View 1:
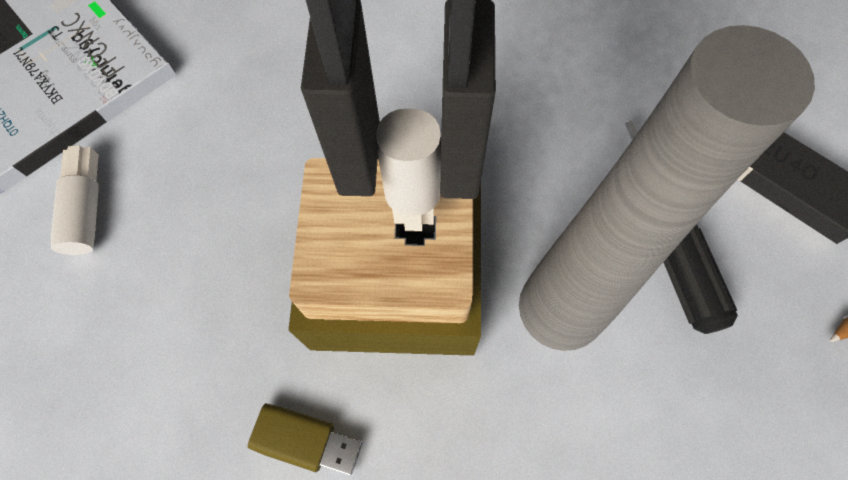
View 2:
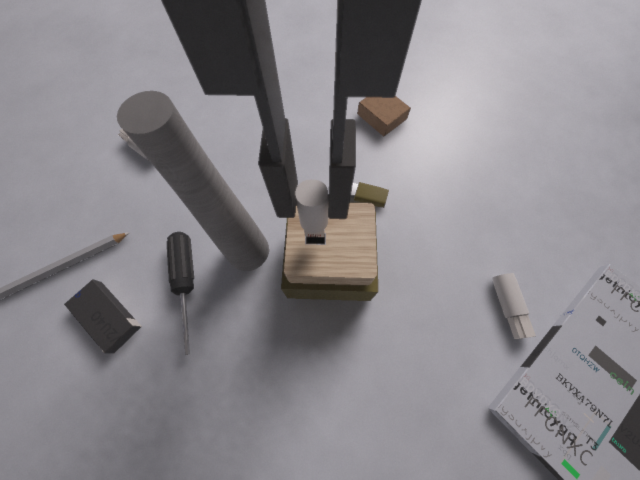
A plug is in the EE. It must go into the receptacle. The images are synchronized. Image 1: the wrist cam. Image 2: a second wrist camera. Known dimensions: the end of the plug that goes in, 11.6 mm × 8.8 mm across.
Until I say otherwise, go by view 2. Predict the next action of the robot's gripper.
It's lined up and straight, so slide it straight in.
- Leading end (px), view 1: [414, 214]
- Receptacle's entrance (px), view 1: [415, 227]
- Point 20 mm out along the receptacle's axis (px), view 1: [413, 201]
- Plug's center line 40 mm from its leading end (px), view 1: [409, 146]
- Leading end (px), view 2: [314, 231]
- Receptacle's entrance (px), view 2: [315, 238]
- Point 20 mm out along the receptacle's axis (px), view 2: [314, 225]
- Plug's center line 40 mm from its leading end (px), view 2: [312, 198]
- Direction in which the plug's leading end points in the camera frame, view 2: [0.02, 0.36, 0.93]
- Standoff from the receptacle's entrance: 11.0 mm
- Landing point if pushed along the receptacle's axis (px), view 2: [315, 238]
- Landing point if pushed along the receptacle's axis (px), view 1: [415, 227]
